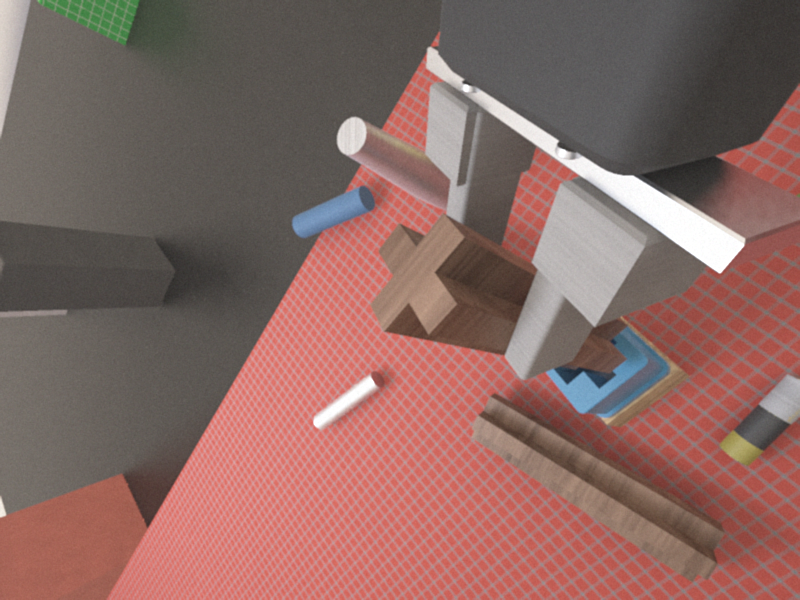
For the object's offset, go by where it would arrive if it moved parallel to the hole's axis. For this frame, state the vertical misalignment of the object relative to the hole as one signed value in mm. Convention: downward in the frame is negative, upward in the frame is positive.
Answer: +9.4 mm

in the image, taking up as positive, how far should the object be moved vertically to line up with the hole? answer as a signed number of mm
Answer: -9.4 mm

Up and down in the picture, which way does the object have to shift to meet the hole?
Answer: Down

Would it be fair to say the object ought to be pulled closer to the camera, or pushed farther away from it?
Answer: pushed

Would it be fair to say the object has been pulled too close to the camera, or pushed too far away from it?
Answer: pulled

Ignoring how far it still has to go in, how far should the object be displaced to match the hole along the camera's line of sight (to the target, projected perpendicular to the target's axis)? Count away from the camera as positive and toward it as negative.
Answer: +4.6 mm
